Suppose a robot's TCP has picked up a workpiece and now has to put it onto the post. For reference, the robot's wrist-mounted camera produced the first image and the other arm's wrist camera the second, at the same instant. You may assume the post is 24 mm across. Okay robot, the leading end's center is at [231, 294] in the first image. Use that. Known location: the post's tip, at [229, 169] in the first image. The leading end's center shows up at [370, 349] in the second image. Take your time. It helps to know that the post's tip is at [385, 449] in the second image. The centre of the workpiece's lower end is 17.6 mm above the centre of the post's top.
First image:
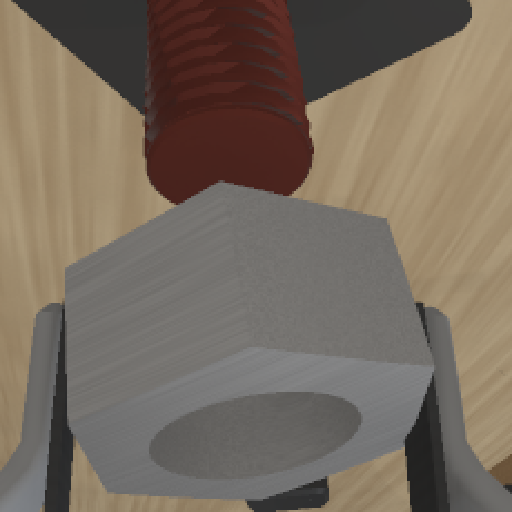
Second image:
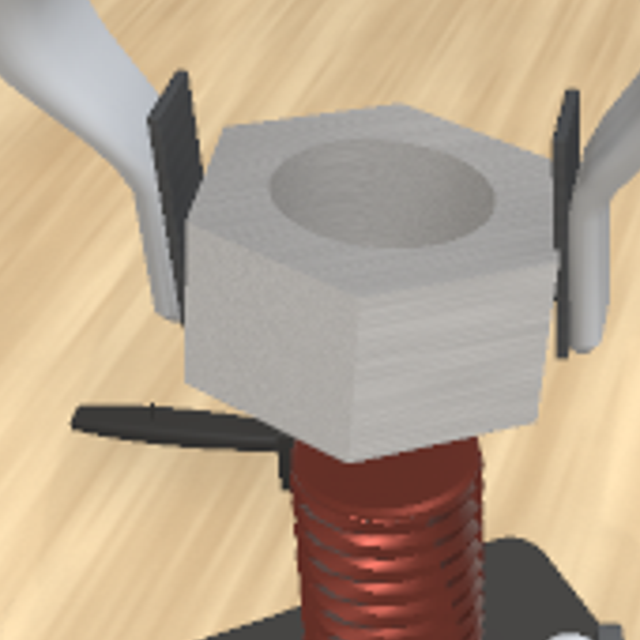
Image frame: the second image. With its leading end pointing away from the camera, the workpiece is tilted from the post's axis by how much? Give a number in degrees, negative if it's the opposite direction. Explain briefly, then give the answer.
Leading end at [370, 349]
20 mm back along its center line: [382, 194]
If it were straight, that would be at [363, 199]
The difference has a component of 4.7 px away from the camera
At about 4.87 px/mm, that's 4.7 / 4.87 = 1.0 mm
Its rear end leans asin(1.0 / 20) = 3° that way, so its leading end points toward the camera
Answer: -3

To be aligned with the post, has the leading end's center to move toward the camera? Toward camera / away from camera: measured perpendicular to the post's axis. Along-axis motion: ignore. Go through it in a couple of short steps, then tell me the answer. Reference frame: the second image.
The second image: leading end at [370, 349], post at [385, 449]
The first image: leading end at [231, 294], post at [229, 169]
Let g be the gap along the axis, d the offset away from the second image's camera, and s the offset to the right in the second image
s ≈ -1.2 mm
In the second image it looks 11.4 mm out along the axis: 0.77 g + 0.64 d = 11.4
In the first image it looks 15.9 mm out along the axis: 0.78 g - 0.62 d - 0.09 s = 15.9
Solving: g = 17.6 mm, d = -3.3 mm
Answer: No

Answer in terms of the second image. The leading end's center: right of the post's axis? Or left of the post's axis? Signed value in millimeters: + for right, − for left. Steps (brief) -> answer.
Leading end at [370, 349], post at [385, 449]
Gap along the axis ≈ 17.6 mm
Pushed straight on, it lands at [376, 467]
Its miss has a component of 10.3 px left
Scale that way ≈ 8.33 px/mm
Offset = 10.3 / 8.33 = 1.2 mm
Answer: -1.2

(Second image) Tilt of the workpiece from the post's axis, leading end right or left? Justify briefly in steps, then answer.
Leading end at [370, 349]
20 mm back along its center line: [382, 194]
If it were straight, that would be at [363, 199]
The difference has a component of 19.1 px right
At about 9.31 px/mm, that's 19.1 / 9.31 = 2.1 mm
Its rear end leans asin(2.1 / 20) = 6° that way, so its leading end points left
Answer: Left
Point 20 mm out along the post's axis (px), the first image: [237, 297]
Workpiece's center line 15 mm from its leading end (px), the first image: [249, 399]
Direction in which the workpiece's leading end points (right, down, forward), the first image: [-0.08, -0.73, 0.68]
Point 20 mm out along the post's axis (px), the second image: [380, 314]
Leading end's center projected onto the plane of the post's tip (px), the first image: [225, 185]
